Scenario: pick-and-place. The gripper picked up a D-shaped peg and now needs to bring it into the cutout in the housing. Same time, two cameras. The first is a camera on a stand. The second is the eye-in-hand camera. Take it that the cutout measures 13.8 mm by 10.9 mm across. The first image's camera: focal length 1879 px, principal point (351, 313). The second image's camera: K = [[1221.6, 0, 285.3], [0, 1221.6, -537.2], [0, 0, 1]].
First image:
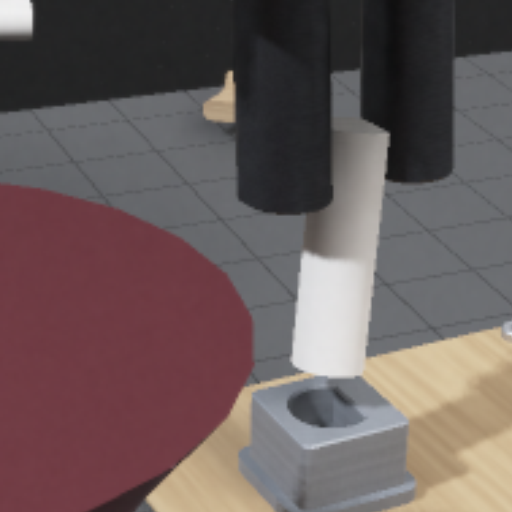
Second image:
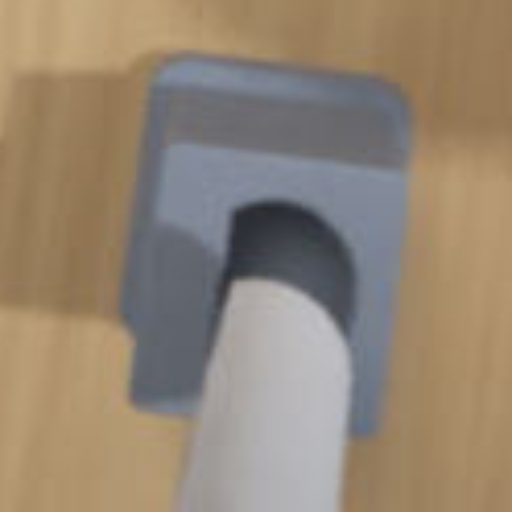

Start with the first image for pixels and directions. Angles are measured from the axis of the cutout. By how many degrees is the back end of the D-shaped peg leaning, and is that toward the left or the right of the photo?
3°, toward the right.
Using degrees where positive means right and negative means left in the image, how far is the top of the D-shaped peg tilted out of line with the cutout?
3°
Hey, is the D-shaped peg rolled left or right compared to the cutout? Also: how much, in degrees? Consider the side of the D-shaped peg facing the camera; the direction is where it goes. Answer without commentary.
left, 8 deg
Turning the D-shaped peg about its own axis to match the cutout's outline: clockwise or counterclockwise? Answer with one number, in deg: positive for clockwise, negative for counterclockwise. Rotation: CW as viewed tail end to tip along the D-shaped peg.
-8
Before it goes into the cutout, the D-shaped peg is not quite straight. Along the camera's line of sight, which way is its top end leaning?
Away from the camera
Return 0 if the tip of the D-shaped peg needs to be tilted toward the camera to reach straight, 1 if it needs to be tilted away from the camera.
1
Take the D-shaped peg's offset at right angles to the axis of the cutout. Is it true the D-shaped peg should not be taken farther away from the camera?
Yes
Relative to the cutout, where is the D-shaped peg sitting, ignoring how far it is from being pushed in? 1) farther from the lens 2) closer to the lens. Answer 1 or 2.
1
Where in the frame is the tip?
(330, 364)
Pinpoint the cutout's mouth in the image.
(329, 405)
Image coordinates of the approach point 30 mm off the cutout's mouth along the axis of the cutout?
(337, 248)
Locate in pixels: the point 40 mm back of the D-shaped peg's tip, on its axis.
(354, 134)
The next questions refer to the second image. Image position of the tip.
(261, 367)
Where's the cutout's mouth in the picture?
(270, 292)
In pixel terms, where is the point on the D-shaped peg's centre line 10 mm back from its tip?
(239, 478)
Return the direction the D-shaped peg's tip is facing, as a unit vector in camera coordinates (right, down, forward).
[0.13, -0.02, 0.99]
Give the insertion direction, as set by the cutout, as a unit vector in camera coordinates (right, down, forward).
[-0.03, 0.10, 0.99]
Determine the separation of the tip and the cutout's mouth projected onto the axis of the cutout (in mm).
7.3 mm
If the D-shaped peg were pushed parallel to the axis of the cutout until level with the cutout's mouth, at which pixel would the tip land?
(260, 311)
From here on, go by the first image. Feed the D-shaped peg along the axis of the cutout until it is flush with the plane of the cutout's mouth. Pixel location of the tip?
(328, 401)
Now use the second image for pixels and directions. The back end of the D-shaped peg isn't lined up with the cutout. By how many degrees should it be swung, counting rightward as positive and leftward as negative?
+9°
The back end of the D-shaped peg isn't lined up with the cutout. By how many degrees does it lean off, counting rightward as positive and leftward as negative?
-9°
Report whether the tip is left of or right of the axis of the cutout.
left
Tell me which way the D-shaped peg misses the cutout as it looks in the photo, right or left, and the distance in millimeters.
Left, 0.8 millimeters
